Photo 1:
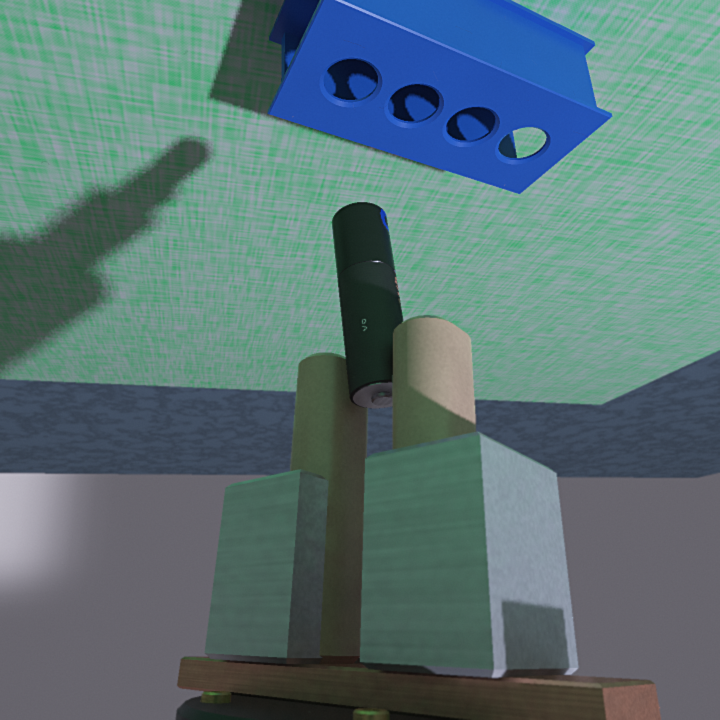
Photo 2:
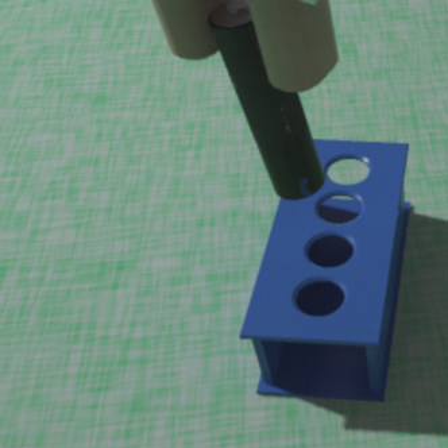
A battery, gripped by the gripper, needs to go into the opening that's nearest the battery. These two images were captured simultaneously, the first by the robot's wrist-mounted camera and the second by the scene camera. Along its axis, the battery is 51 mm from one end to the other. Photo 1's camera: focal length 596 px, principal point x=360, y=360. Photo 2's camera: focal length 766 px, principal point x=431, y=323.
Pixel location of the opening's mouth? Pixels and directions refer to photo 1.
x=351, y=83

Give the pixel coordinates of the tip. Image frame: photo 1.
x=359, y=220

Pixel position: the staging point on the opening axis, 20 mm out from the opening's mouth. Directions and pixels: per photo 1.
x=353, y=140

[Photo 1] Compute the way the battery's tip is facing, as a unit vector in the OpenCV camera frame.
[-0.10, -0.87, 0.47]

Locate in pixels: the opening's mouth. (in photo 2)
x=319, y=296

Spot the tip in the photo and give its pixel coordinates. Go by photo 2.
x=300, y=183

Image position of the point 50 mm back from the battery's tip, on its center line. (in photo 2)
x=238, y=10

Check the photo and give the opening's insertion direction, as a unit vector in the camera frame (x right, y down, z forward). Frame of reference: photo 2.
[0.00, 0.63, 0.77]

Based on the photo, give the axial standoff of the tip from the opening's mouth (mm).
45.8 mm

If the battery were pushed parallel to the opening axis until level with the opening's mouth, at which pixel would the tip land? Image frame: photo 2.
x=319, y=295

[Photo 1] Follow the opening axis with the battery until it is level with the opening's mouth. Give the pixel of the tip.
x=353, y=83

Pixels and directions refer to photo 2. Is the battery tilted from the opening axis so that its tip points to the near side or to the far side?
near side

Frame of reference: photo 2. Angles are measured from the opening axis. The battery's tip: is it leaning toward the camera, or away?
toward
